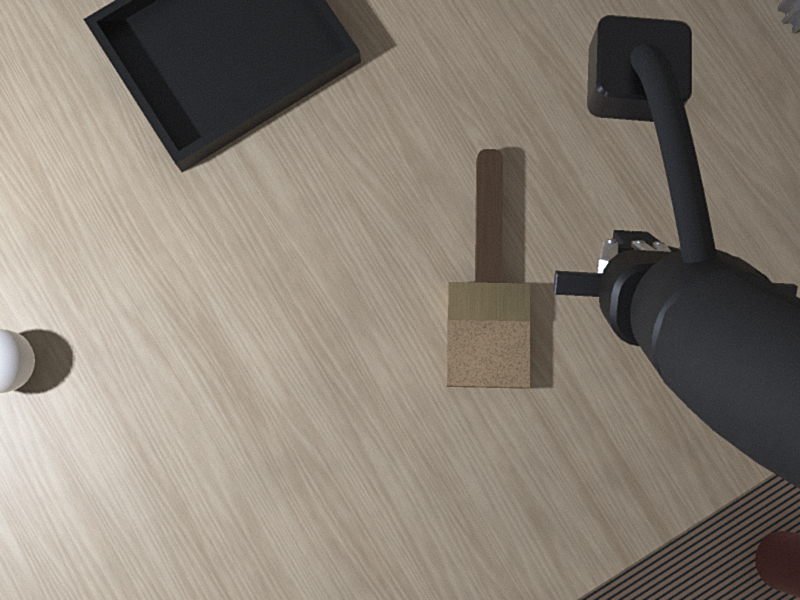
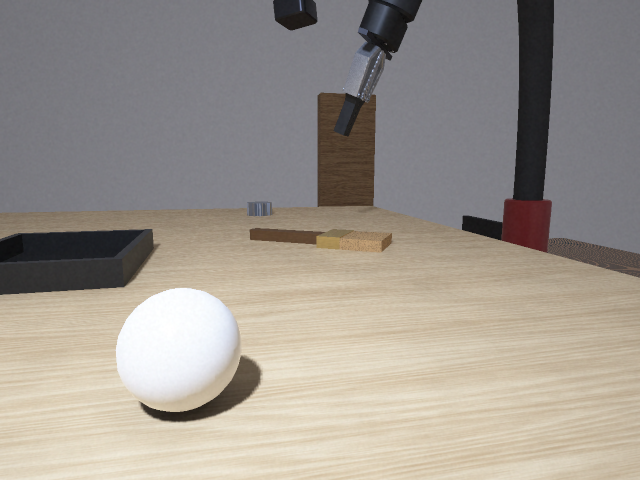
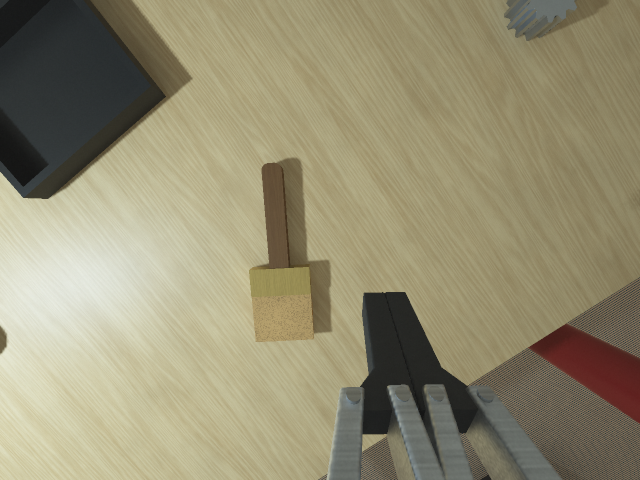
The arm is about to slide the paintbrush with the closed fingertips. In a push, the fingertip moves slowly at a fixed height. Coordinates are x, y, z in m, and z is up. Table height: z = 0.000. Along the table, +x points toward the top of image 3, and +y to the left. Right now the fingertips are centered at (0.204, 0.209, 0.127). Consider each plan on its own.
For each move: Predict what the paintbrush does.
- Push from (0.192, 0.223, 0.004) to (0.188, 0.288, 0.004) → It slides along with almost no turn.
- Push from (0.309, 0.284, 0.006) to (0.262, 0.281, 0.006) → It slides along with almost no turn.
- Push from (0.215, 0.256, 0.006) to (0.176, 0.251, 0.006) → It slides, and turns clockwise by about 15° (seen from above).
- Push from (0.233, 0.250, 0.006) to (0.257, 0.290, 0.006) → It slides, and turns counterclockwise by about 15° (seen from above).
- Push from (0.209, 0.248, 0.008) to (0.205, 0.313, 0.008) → It slides, and turns counterclockwise by about 30° (seen from above).
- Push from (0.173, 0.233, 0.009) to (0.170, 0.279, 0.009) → It slides, and turns clockwise by about 20° (seen from above).
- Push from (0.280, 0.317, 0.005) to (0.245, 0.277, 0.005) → It slides, and turns clockwise by about 15° (seen from above).
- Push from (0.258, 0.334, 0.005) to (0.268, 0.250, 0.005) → It slides, and turns clockwise by about 30° (seen from above).
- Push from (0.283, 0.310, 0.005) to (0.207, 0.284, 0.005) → It slides, and turns clockwise by about 15° (seen from above).
